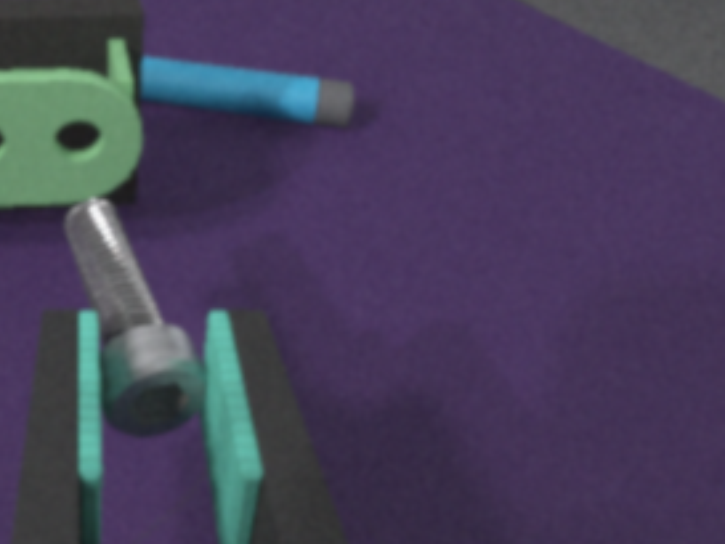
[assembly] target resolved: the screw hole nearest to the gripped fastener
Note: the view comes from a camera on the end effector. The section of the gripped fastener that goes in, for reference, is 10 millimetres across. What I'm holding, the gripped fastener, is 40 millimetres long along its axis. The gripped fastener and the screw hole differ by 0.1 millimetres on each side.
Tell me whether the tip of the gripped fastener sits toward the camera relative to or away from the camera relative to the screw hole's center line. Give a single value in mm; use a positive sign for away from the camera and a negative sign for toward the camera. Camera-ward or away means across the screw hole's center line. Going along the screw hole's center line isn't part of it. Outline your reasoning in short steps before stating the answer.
Tip at [90, 220], screw hole at [78, 140]
Gap along the axis ≈ 22.2 mm
Pushed straight in, it lands at [83, 149]
Its miss has a component of 9.4 px away from the camera
Scale that way ≈ 3.99 px/mm
Offset = 9.4 / 3.99 = 2.4 mm
So: 2.4
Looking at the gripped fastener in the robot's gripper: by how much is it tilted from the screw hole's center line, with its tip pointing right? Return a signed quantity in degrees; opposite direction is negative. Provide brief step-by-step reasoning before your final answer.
Tip at [90, 220]
30 mm back along its center line: [138, 350]
If it were straight, that would be at [105, 353]
The difference has a component of 34.1 px right
At about 6.76 px/mm, that's 34.1 / 6.76 = 5.0 mm
Its tail end leans asin(5.0 / 30) = 10° that way, so its tip points left
So: -10
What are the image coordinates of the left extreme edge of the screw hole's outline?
[53, 143]
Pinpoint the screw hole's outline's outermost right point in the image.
[103, 138]
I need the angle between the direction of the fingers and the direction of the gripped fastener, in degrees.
13
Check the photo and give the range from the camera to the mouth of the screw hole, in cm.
15.9 cm
